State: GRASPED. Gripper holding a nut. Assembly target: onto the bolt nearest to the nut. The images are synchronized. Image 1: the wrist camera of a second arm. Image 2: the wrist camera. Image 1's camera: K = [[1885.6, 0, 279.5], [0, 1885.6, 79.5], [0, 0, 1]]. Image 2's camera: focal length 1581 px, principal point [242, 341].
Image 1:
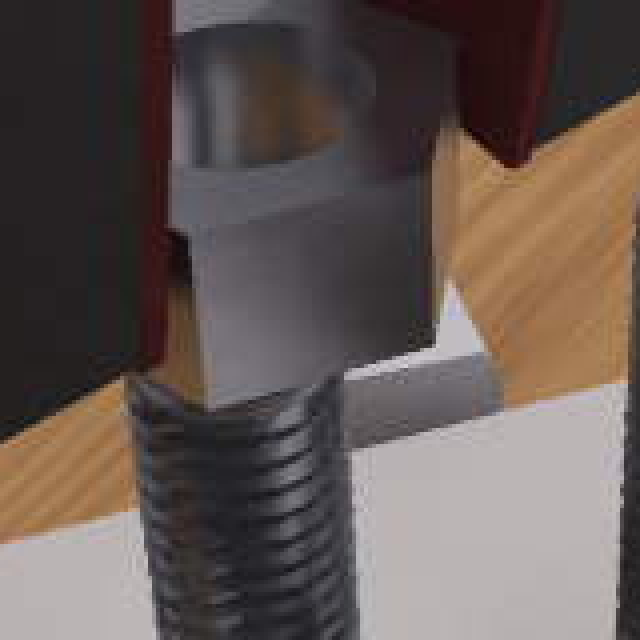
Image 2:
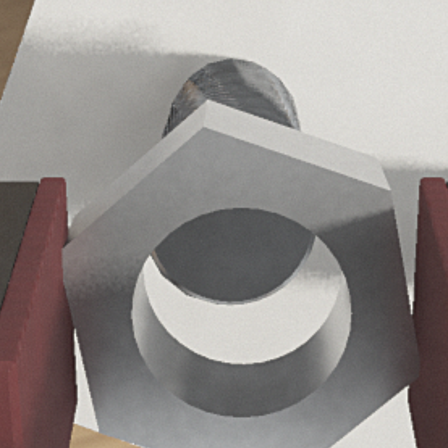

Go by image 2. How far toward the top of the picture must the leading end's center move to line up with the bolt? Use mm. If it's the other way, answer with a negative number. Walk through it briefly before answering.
Leading end at [242, 269], bolt at [230, 223]
Gap along the axis ≈ 7.2 mm
Pushed straight on, it lands at [242, 249]
Its miss has a component of 26.5 px toward the bottom of the picture
Scale that way ≈ 10.93 px/mm
Offset = 26.5 / 10.93 = 2.4 mm
Final answer: 2.4
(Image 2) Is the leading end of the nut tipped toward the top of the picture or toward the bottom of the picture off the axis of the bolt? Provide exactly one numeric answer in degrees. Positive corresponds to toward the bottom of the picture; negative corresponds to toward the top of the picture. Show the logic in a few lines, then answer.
Leading end at [242, 269]
10 mm back along its center line: [241, 302]
If it were straight, that would be at [242, 301]
The difference has a component of 0.6 px toward the bottom of the picture
At about 12.19 px/mm, that's 0.6 / 12.19 = 0.0 mm
Its back end leans asin(0.0 / 10) = 0° that way
Final answer: 0
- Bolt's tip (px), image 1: [230, 333]
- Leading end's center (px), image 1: [256, 261]
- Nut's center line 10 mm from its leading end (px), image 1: [245, 138]
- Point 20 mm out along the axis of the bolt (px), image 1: [206, 92]
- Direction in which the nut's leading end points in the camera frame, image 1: [0.06, 0.84, 0.54]
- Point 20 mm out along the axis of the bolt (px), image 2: [228, 280]
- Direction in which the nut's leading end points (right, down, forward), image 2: [0.00, -0.30, 0.95]
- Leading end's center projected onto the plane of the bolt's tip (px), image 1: [263, 344]
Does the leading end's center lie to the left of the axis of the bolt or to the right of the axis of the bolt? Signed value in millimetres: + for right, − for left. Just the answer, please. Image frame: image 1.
2.2
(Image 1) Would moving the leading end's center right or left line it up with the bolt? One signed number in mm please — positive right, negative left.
-2.2
